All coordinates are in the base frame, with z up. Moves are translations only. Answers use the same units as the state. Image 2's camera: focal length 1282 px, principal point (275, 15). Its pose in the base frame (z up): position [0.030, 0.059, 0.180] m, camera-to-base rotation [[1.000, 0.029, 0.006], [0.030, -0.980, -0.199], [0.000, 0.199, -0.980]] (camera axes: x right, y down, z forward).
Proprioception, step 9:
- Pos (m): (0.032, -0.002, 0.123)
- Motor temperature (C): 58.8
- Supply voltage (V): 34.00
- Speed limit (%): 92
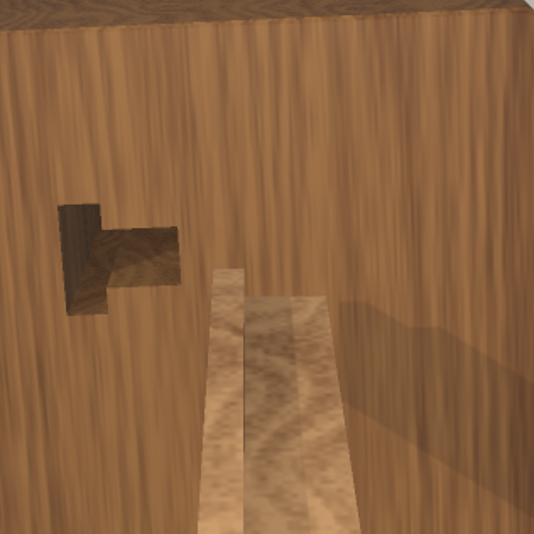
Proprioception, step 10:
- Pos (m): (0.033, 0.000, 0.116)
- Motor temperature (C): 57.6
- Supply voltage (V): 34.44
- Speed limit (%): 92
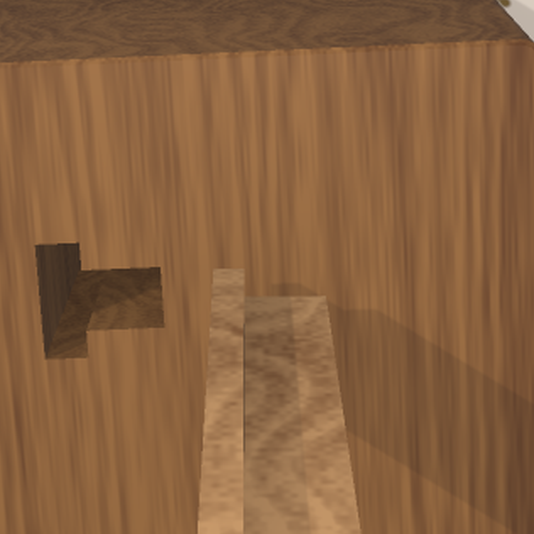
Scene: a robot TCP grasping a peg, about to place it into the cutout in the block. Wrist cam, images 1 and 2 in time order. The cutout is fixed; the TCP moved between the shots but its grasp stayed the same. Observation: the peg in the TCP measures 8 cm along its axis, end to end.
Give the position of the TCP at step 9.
(0.032, -0.002, 0.123)
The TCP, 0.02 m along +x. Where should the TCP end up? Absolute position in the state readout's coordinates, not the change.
(0.053, 0.000, 0.116)
